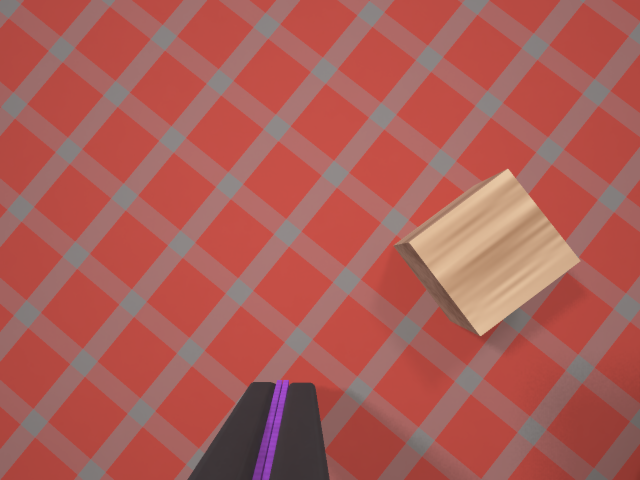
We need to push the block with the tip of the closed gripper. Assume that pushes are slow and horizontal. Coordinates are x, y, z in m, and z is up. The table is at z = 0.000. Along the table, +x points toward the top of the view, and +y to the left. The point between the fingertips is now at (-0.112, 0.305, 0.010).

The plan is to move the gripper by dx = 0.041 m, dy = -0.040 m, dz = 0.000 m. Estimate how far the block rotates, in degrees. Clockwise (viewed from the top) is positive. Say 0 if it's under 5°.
41

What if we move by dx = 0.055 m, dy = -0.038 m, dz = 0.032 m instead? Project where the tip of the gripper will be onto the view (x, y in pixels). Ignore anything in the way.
(515, 102)
